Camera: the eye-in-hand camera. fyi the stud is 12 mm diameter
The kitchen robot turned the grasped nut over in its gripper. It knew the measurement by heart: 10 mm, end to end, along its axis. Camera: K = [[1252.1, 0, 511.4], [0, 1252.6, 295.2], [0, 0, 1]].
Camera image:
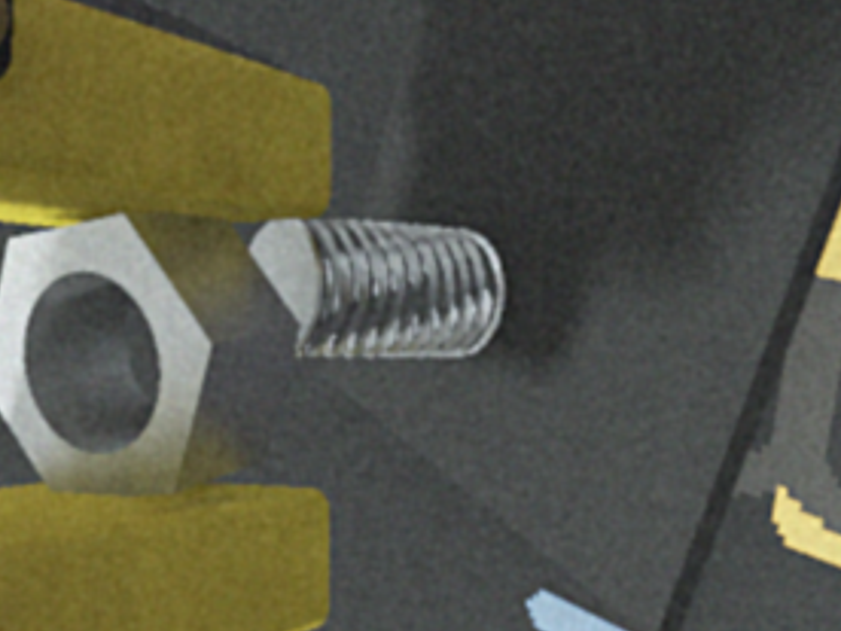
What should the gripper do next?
Tilt the grasped nut's rear end 7.6 degrees up in the image and 19.0 degrees away from the camera, pivoting on its leading end. Move the grasped nut 4.7 mm up in the image. Then guide it straight on.
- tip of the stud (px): (278, 285)
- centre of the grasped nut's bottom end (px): (188, 342)
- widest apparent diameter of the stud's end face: 140 px
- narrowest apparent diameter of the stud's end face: 79 px
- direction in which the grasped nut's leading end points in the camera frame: [0.45, -0.11, 0.89]

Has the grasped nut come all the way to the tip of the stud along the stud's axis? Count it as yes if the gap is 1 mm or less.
no
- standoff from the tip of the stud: 8.2 mm
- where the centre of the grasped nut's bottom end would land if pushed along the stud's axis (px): (278, 343)
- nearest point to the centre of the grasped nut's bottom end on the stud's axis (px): (188, 282)
